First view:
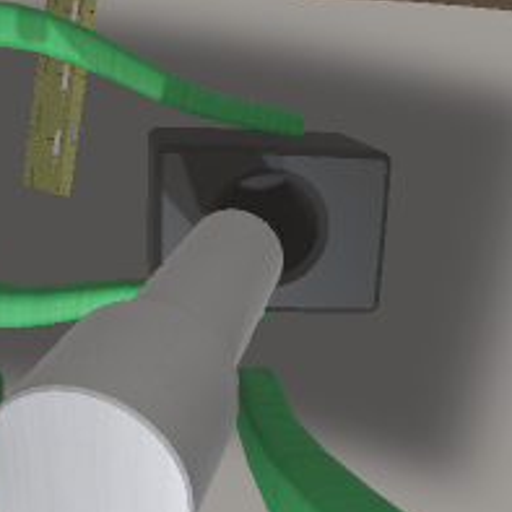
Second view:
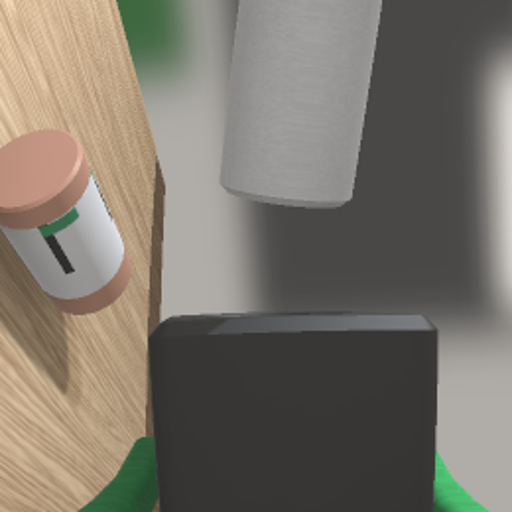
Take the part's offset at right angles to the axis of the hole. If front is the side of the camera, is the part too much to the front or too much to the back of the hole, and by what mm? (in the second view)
Too much to the front, 9.8 mm.
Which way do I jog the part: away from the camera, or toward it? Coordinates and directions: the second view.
away
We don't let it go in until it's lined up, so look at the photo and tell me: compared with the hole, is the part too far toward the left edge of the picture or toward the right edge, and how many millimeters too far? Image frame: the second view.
Toward the right edge, 3.1 mm
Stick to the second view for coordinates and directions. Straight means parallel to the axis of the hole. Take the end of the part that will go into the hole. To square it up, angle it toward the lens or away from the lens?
Toward the lens
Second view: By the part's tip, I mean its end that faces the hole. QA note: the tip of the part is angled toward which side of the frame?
Left
